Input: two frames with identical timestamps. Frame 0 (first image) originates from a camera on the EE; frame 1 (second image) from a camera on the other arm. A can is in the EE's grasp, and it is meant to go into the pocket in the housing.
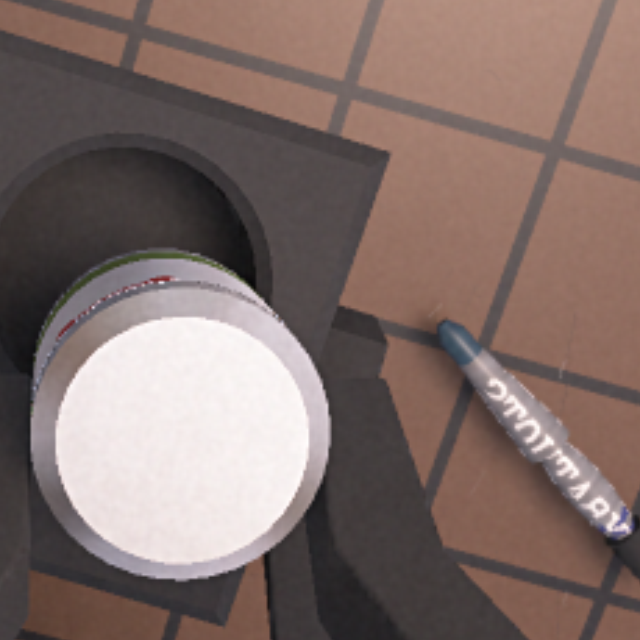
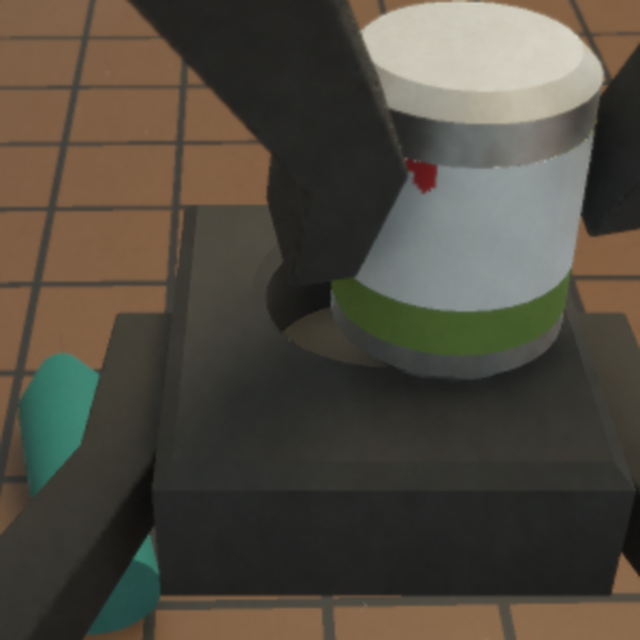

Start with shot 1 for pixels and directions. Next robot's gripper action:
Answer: Shift the can 4 mm left and 8 mm up in the image. Then slide it straight in.
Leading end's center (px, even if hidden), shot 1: (156, 369)
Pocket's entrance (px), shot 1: (121, 285)
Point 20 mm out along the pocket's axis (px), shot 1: (131, 318)
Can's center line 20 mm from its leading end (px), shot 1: (171, 412)
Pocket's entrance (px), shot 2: (385, 286)
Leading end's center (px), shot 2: (444, 321)
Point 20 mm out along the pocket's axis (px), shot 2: (395, 120)
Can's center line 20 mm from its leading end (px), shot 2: (460, 151)
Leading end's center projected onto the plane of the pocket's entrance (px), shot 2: (444, 322)
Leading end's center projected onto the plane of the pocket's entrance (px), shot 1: (156, 369)
